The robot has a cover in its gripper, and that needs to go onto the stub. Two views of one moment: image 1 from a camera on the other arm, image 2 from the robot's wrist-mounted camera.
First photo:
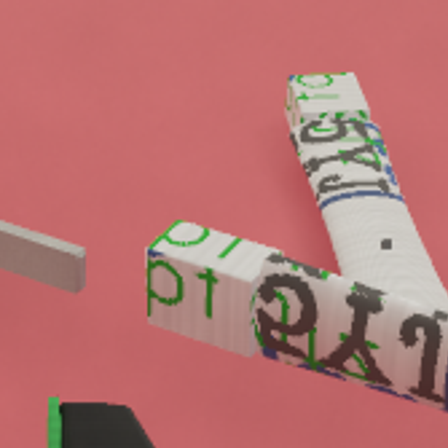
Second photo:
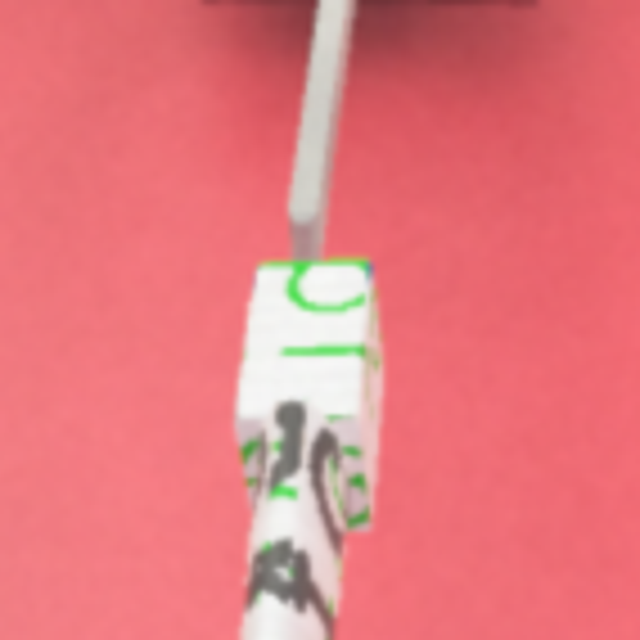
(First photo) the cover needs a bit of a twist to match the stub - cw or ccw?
cw

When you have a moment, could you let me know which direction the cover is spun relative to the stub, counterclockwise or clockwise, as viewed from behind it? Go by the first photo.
Counterclockwise

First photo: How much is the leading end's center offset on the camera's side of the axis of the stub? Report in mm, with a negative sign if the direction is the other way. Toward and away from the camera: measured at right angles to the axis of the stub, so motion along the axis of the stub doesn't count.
-0.5

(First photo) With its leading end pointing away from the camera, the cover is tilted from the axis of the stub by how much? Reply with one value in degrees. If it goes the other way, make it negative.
0.0

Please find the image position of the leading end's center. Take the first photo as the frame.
[161, 271]

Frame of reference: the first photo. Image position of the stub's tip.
[83, 272]

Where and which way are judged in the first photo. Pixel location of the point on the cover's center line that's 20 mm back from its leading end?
[288, 312]

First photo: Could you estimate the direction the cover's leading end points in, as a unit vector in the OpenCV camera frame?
[-0.82, -0.33, 0.48]

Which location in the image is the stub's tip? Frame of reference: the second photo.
[303, 246]

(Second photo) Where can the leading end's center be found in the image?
[322, 319]

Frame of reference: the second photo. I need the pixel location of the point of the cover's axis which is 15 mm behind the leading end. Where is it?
[306, 460]

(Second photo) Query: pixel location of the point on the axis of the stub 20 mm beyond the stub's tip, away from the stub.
[281, 419]

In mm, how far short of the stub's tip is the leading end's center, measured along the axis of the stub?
11.5 mm

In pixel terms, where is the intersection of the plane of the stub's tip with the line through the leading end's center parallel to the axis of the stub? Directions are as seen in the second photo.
[333, 223]

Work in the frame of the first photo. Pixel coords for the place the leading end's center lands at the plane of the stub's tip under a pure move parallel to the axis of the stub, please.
[93, 249]

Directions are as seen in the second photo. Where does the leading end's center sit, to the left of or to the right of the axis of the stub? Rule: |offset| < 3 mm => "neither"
neither

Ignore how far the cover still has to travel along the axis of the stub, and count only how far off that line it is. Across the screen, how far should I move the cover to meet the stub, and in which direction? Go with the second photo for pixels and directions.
2.2 mm to the left
